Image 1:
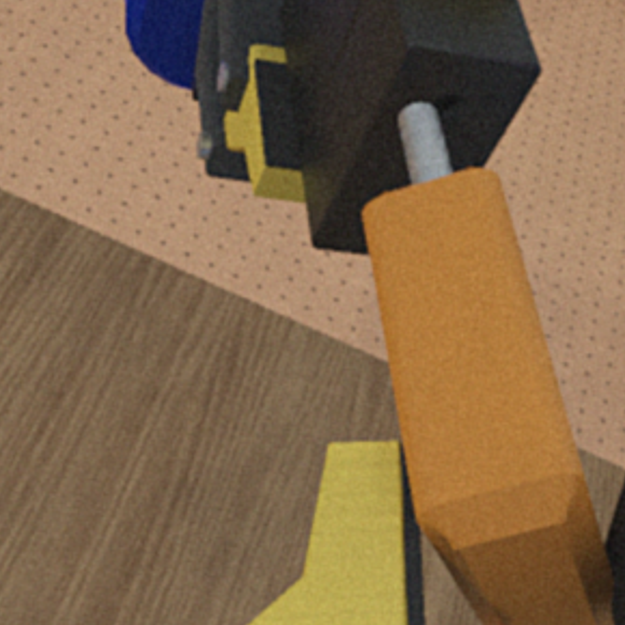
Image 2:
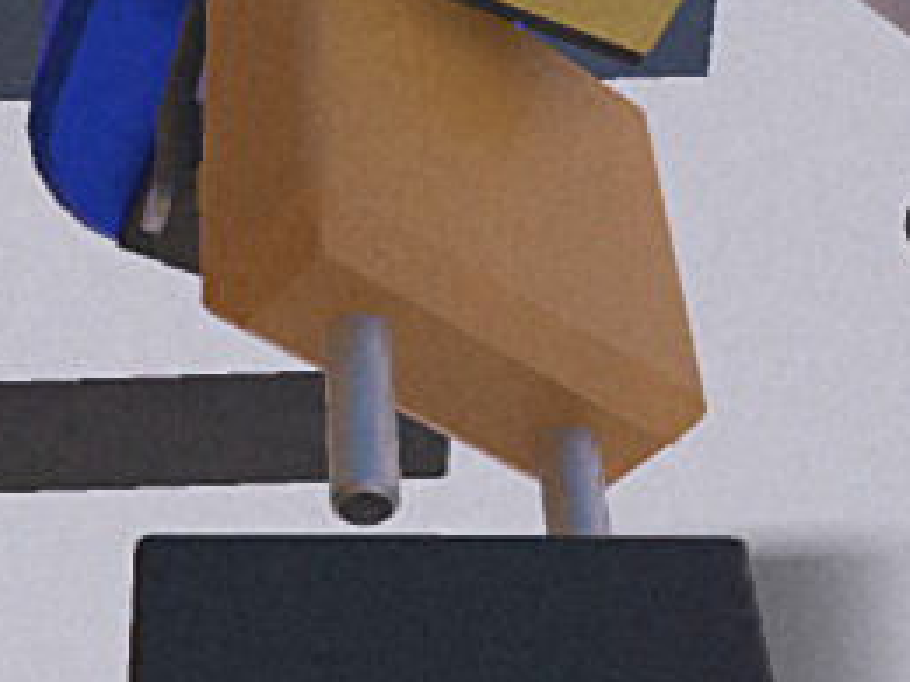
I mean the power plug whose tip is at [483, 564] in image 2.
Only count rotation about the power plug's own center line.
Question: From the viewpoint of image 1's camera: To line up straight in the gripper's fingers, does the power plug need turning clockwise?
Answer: Yes
